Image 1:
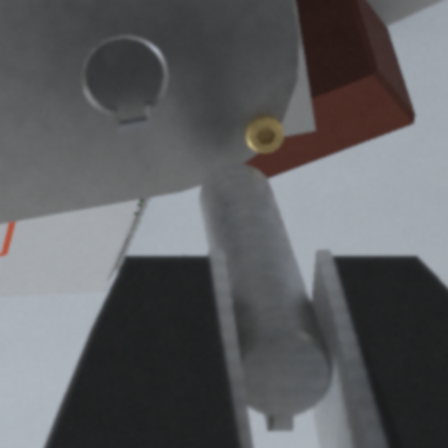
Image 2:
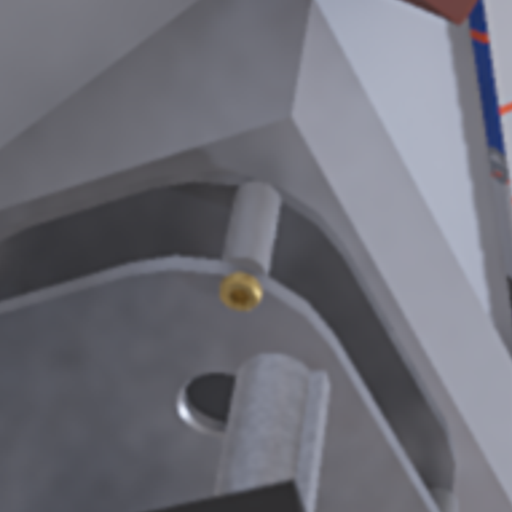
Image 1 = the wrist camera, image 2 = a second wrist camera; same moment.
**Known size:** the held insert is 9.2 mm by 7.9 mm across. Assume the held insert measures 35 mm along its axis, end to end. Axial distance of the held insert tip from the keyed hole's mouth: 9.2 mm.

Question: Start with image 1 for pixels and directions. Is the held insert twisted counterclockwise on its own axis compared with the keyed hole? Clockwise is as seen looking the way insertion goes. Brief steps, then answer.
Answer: Across its leading end, its midline runs from [199, 196] to [272, 196]
Matched to the keyed hole, that would run from [199, 203] to [271, 190]
So it's rolled about 11° clockwise
Final answer: no
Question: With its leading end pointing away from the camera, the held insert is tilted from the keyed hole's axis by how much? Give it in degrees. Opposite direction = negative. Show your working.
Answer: Leading end at [235, 196]
30 mm back along its center line: [274, 344]
If it were straight, that would be at [274, 348]
The difference has a component of 3.5 px towards the camera
At about 10.76 px/mm, that's 3.5 / 10.76 = 0.3 mm
Its back end leans asin(0.3 / 30) = 1° that way, so its leading end points away from the camera
Final answer: 1
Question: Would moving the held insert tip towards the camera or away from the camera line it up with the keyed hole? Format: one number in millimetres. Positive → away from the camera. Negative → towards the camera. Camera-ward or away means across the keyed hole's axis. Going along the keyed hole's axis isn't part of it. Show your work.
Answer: Image 1: leading end at [235, 196], keyed hole at [124, 77]
Image 2: leading end at [276, 380], keyed hole at [222, 406]
Let g be the gap along the axis, d the offset away from image 1's camera, and s the offset to the right in image 1
s ≈ 9.8 mm
In image 1 it looks 13.4 mm out along the axis: 0.32 g + 0.94 d - 0.11 s = 13.4
In image 2 it looks -3.4 mm out along the axis: 0.73 g - 0.38 d - 0.57 s = -3.4
Solving: g = 9.4 mm, d = 12.2 mm
Final answer: -12.2
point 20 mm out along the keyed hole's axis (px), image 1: [128, 144]
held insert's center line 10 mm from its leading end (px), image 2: [263, 460]
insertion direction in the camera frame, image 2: [0.14, -0.47, 0.87]
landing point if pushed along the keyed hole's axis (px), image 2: [286, 314]
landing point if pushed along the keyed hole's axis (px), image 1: [226, 163]
